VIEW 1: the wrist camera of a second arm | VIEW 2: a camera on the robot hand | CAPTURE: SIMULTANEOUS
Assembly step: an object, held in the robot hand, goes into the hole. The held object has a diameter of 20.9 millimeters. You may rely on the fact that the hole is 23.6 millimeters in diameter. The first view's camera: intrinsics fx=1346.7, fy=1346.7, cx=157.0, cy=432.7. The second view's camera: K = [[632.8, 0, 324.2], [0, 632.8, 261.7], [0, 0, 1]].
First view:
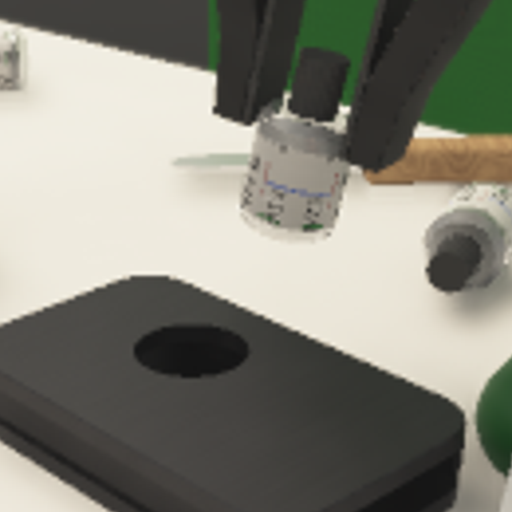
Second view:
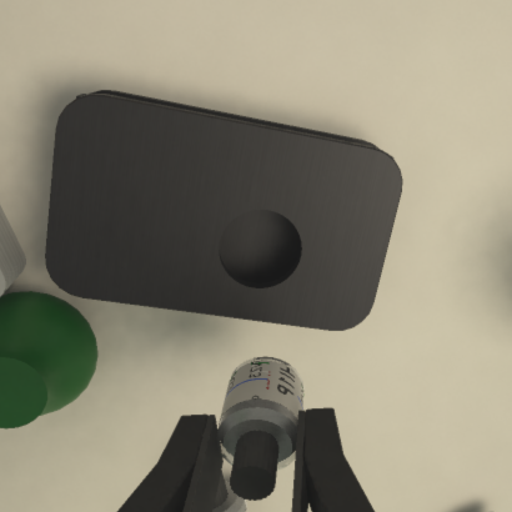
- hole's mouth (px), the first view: (191, 349)
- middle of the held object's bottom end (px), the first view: (284, 227)
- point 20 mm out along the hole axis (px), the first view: (191, 258)
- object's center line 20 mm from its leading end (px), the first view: (305, 139)
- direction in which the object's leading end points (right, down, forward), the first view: [-0.17, 0.84, 0.51]
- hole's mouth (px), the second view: (260, 249)
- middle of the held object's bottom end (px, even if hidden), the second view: (267, 384)
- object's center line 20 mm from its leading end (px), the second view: (260, 431)
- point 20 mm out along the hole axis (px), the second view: (265, 273)
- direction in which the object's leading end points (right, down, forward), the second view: [0.01, -0.43, 0.90]
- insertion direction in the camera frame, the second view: [-0.15, -0.32, 0.93]
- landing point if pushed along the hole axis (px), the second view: (263, 359)
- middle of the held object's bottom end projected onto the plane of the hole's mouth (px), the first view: (281, 290)

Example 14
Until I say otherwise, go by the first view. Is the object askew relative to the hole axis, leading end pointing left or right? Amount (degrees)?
left, 11°

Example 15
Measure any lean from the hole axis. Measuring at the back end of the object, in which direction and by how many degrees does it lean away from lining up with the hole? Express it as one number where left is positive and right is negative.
-11°

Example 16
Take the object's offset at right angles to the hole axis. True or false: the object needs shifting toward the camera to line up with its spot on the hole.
True

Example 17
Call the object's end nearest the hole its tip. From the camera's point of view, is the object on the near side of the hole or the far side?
The far side.
